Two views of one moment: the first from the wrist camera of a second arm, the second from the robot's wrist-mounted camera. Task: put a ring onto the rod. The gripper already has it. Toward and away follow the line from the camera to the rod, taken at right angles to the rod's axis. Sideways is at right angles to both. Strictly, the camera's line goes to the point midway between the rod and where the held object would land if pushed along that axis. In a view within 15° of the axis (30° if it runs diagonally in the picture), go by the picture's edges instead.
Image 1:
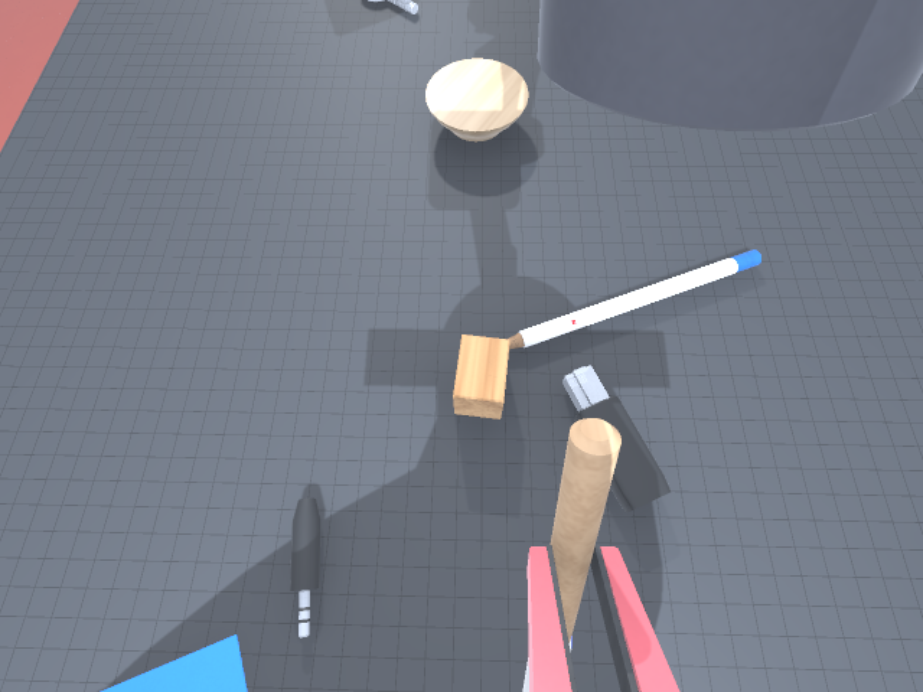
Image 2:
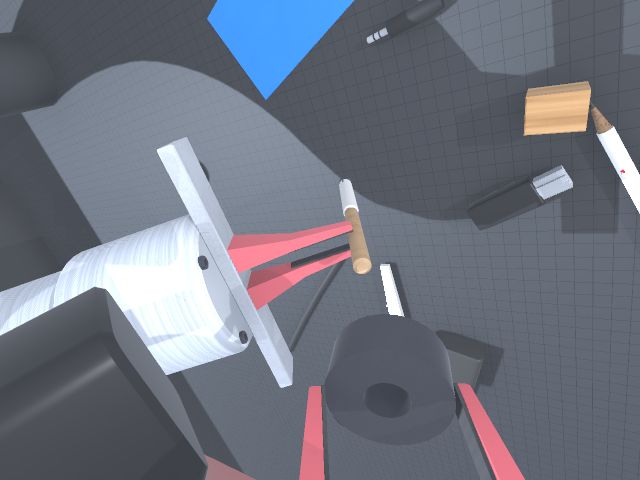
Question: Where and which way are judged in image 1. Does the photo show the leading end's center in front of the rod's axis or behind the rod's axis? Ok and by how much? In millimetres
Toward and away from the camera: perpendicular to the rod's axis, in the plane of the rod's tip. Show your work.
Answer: Image 1: leading end at x=710, y=55, rod at x=596, y=429
Image 2: leading end at x=389, y=360, rod at x=362, y=267
Let g be the gap along the axis, d the offset away from image 1's camera, and s the offset to the right in image 1
s ≈ 2.4 mm
In image 1 it looks 30.0 mm out along the axis: 0.72 g + 0.69 d - 0.02 s = 30.0
In image 2 it looks 1.7 mm across the axis (right is positive): 0.96 d - 0.28 s = 1.7
Solving: g = 39.4 mm, d = 2.5 mm
Answer: 2.5 mm behind

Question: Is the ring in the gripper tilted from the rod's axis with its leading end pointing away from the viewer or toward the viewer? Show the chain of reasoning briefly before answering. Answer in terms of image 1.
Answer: If it were straight, the ring would be seen about 84° from end-on
It's seen about 72° from end-on
Its rear end leans 84 - 72 = 12° toward the viewer, so its leading end points away from the viewer
Answer: Away
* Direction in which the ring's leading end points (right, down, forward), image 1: [0.06, 0.68, 0.73]
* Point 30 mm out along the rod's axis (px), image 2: x=374, y=325
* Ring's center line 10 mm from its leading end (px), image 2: x=387, y=394
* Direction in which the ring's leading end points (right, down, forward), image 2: [0.21, -0.42, 0.89]
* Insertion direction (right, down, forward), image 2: [0.01, -0.41, 0.91]
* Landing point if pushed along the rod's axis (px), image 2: x=369, y=274
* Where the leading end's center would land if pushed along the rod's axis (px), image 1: x=619, y=421

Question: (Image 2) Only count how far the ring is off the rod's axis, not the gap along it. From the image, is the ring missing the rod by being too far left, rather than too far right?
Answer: No
